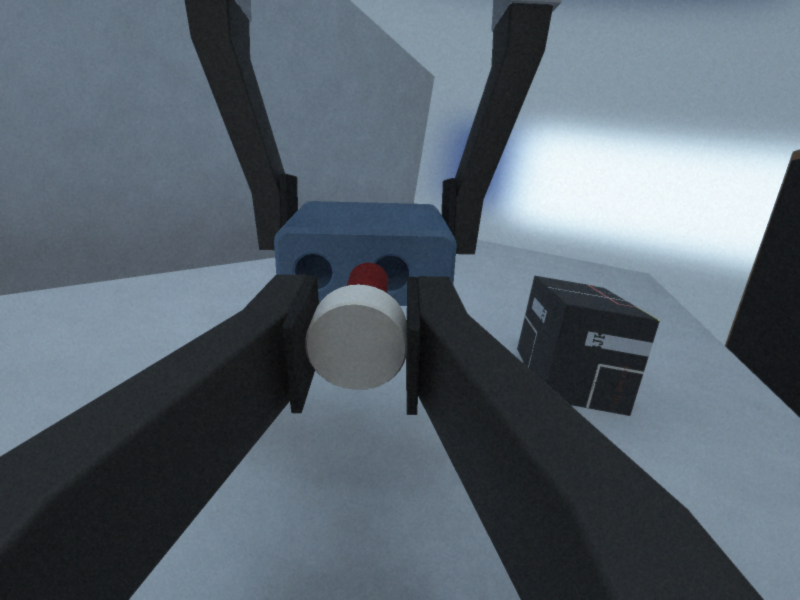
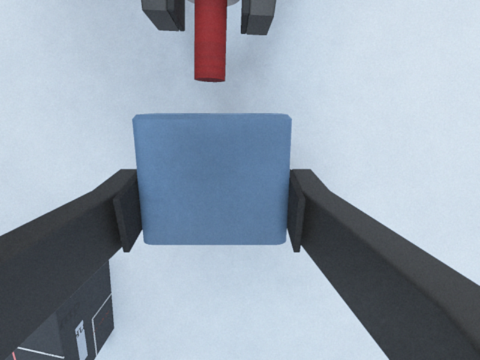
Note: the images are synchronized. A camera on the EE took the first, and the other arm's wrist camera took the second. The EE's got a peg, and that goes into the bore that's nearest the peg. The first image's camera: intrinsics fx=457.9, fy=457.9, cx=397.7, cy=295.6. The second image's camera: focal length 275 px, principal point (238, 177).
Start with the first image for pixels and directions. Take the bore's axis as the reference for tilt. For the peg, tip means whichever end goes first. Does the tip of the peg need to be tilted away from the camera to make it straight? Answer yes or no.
yes

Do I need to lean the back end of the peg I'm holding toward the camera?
Yes.

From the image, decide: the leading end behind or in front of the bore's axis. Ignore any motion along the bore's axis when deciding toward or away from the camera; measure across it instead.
In front

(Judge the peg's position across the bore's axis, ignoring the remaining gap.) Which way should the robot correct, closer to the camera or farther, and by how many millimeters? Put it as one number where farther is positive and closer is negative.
+1.8 mm

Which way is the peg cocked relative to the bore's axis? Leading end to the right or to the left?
Right

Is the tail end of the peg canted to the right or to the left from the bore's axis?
Left

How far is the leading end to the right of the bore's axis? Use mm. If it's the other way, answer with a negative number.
-7.0

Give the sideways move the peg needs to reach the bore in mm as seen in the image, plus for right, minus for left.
+7.0 mm

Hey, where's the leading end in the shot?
(368, 281)

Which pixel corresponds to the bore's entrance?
(390, 274)

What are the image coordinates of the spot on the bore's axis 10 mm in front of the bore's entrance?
(391, 284)

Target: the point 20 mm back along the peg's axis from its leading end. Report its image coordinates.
(363, 310)

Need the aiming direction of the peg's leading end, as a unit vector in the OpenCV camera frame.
[0.01, -0.41, 0.91]

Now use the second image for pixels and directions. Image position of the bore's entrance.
(193, 113)

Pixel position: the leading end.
(209, 80)

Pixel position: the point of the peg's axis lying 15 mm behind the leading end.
(210, 38)

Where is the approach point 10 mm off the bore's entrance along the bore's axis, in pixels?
(192, 87)

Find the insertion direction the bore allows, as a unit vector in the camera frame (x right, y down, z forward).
[0.00, 0.97, 0.25]

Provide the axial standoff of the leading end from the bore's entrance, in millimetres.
12.8 mm

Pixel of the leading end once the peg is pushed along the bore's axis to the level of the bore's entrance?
(210, 113)

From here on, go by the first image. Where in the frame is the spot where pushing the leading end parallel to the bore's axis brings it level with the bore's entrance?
(369, 268)
